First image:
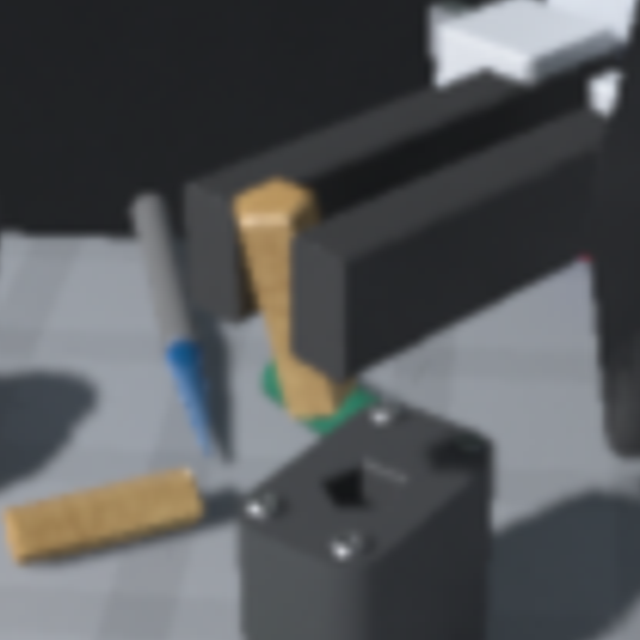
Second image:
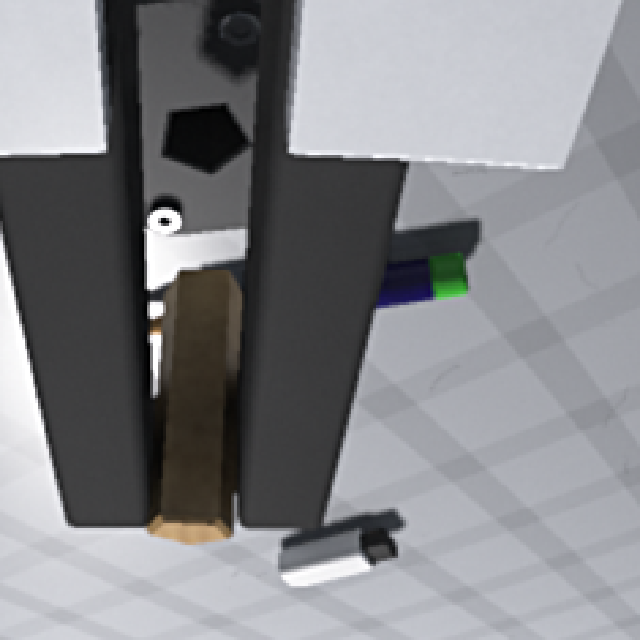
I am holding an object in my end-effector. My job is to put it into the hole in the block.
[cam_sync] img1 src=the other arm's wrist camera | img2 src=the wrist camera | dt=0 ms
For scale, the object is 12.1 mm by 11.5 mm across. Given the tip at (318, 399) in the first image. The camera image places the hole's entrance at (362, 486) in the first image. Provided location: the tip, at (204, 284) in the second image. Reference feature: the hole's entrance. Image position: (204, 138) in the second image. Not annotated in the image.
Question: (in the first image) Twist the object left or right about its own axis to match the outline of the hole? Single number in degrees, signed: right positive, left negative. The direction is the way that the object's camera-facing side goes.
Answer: 10

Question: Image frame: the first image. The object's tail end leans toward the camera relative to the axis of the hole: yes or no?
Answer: Yes

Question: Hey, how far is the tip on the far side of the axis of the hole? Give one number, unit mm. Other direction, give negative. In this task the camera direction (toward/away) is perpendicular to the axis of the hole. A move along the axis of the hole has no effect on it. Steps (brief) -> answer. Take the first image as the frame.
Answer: The first image: tip at (318, 399), hole at (362, 486)
The second image: tip at (204, 284), hole at (204, 138)
Let g be the gap along the axis, d the offset away from the first image's camera, and s the offset to the right in the first image
s ≈ -7.2 mm
In the first image it looks 14.0 mm out along the axis: 0.81 g + 0.58 d + 0.01 s = 14.0
In the second image it looks 21.9 mm out along the axis: 0.62 g - 0.54 d - 0.56 s = 21.9
Solving: g = 22.5 mm, d = -7.2 mm
Answer: -7.2

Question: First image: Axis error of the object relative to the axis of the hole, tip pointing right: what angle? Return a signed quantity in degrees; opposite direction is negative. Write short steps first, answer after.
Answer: Tip at (318, 399)
30 mm back along its center line: (281, 246)
If it were straight, that would be at (316, 234)
The difference has a component of 34.2 px left
At about 6.61 px/mm, that's 34.2 / 6.61 = 5.2 mm
Its tail end leans asin(5.2 / 30) = 10° that way, so its tip points right
Answer: 10

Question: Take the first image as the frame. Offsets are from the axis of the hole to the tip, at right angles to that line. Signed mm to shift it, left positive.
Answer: -7.2 mm

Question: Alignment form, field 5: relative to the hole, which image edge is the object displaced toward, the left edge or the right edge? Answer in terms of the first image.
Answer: Left edge
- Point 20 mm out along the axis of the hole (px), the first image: (362, 387)
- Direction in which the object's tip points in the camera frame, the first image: [0.18, 0.80, 0.57]
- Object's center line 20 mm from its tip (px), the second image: (197, 406)
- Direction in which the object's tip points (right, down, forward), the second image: [0.05, -0.93, 0.37]
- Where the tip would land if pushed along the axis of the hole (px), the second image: (204, 185)
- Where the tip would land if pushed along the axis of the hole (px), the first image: (320, 511)
